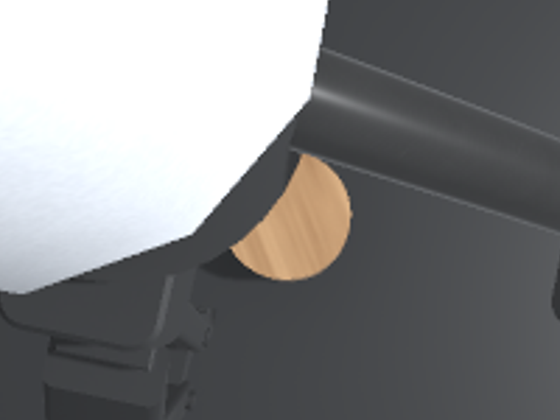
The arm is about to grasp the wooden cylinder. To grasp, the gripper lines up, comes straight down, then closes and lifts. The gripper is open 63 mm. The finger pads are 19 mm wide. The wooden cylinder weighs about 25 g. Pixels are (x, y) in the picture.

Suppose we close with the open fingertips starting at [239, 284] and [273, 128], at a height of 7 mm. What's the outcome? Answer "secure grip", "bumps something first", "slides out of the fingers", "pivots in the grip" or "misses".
secure grip
